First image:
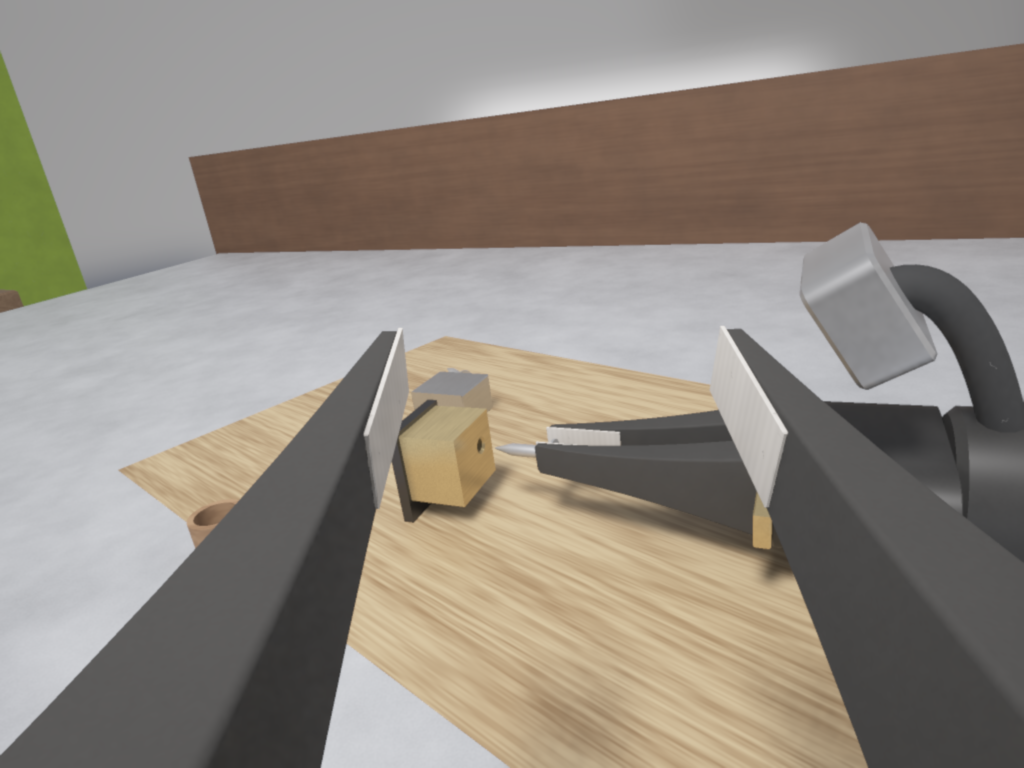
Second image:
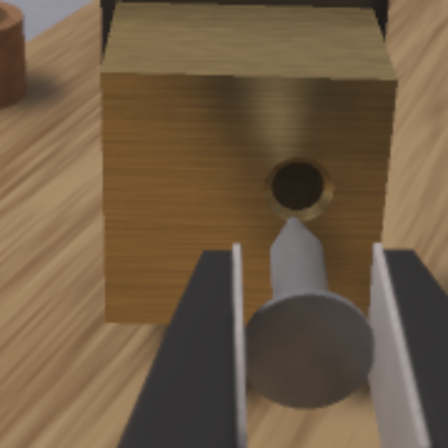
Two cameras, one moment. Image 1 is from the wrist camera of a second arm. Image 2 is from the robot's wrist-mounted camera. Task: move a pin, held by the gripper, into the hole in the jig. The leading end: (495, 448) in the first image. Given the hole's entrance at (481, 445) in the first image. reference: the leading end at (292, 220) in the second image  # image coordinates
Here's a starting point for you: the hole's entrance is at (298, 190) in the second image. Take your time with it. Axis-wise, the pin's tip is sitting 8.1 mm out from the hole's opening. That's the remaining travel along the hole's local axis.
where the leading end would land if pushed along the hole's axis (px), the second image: (289, 191)
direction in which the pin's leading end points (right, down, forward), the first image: [-0.91, -0.04, 0.41]
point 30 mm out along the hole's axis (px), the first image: (539, 450)

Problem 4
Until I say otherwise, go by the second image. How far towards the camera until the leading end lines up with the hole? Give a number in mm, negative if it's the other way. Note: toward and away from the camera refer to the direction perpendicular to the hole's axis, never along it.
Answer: 0
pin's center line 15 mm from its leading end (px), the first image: (524, 450)

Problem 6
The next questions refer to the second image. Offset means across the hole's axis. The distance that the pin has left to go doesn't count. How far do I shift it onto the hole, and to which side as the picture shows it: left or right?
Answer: 1 mm to the right

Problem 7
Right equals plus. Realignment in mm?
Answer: 1 mm
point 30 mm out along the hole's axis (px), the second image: (314, 310)
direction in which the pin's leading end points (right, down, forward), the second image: [0.00, -0.52, 0.86]
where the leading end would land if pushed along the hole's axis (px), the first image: (480, 446)
